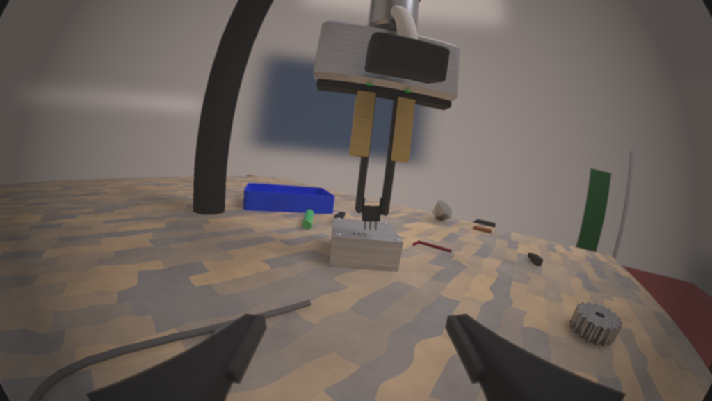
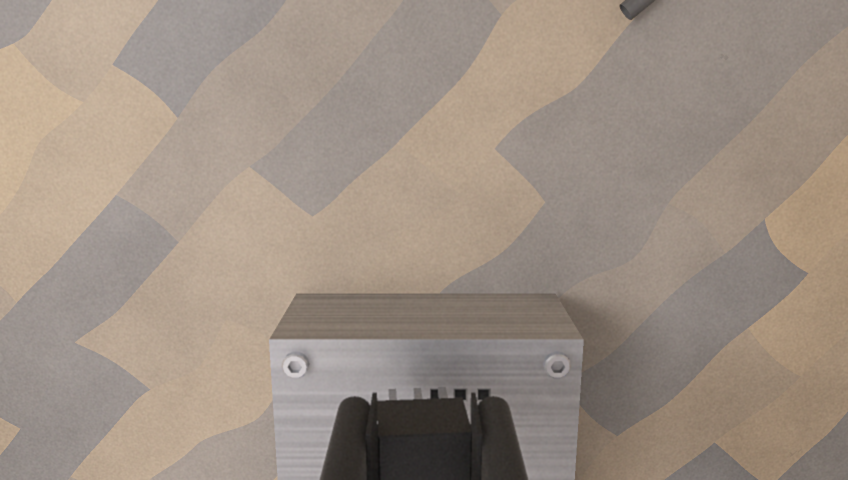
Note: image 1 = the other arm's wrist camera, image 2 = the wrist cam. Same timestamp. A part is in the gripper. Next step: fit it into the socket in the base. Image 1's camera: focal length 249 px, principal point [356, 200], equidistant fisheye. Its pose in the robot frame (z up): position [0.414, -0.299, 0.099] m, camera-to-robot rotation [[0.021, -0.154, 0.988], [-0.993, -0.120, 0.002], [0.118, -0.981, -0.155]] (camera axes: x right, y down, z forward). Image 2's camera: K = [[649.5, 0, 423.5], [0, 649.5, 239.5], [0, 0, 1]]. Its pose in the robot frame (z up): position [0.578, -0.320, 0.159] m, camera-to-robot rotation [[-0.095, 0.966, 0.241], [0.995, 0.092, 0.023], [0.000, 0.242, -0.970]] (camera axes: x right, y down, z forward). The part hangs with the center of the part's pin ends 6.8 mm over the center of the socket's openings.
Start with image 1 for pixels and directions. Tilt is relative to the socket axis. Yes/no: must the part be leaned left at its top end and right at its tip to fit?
no
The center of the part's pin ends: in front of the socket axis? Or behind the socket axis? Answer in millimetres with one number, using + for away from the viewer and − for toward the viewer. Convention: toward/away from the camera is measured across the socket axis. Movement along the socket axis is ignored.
-3.0
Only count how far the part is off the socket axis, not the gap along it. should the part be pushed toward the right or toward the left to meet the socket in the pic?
toward the left
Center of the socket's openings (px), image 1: [359, 233]
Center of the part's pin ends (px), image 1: [370, 229]
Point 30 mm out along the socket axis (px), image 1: [363, 203]
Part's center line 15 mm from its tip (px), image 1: [370, 213]
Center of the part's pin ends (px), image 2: [417, 402]
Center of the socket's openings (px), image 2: [460, 405]
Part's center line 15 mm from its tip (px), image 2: [422, 441]
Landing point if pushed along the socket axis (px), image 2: [417, 387]
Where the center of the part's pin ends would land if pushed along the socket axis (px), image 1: [369, 236]
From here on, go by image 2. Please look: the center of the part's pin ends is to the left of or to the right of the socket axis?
Left
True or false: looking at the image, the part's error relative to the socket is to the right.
False
